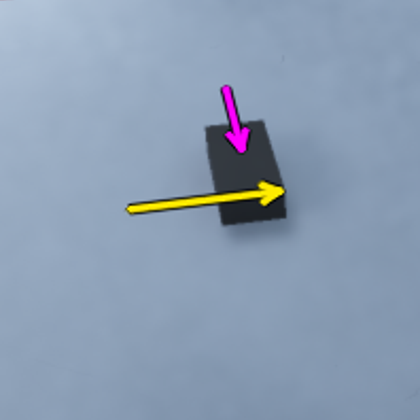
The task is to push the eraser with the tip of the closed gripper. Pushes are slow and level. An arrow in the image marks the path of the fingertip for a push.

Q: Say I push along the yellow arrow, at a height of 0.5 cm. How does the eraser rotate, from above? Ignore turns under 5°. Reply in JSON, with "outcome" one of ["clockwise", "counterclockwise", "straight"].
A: {"outcome": "counterclockwise"}
